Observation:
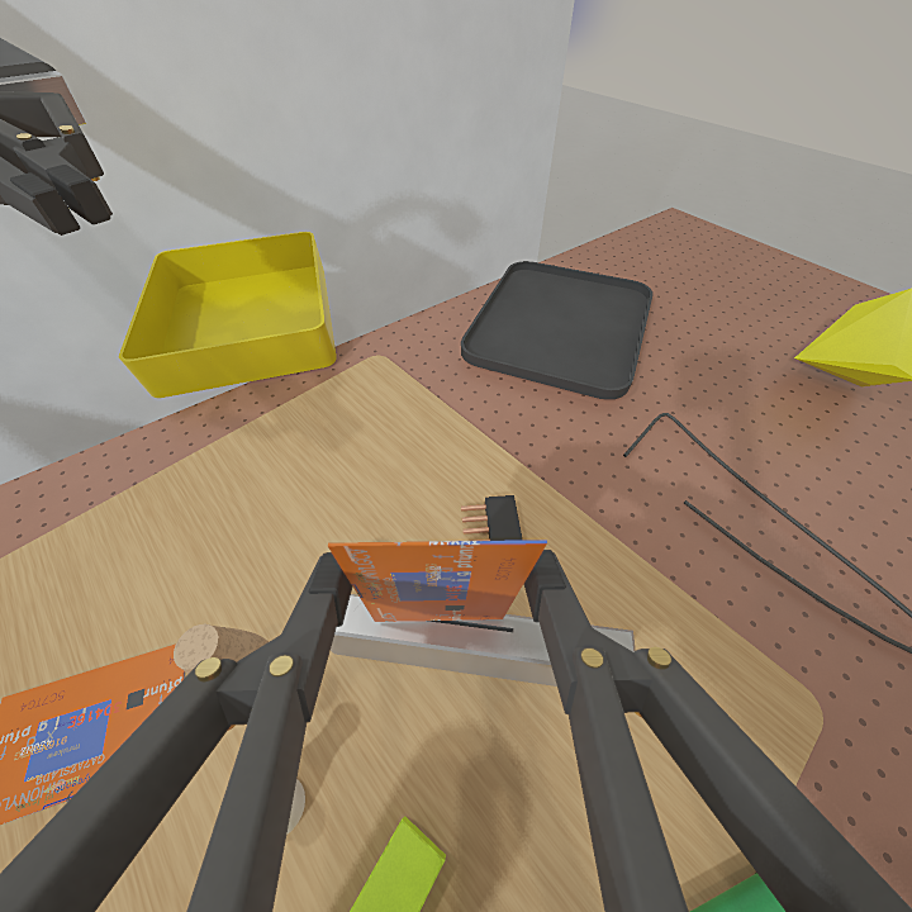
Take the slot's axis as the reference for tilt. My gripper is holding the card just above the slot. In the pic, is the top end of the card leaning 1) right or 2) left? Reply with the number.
1
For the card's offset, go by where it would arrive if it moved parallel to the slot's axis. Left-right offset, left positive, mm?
4 mm
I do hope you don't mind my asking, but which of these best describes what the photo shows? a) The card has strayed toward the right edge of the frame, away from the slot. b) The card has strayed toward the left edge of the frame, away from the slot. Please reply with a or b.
b
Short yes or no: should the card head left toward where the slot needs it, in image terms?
No
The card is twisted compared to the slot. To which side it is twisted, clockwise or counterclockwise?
Counterclockwise
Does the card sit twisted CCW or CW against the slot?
It sits twisted 9° CCW.
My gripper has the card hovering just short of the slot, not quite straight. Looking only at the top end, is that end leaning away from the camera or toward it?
Toward the camera.
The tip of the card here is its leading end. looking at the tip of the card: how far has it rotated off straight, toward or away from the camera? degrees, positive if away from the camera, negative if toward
+4°
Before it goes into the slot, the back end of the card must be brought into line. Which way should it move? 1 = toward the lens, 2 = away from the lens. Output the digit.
2
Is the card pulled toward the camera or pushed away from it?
pushed
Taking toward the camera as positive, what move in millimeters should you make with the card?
1 mm
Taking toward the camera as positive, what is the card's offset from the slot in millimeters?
-1 mm
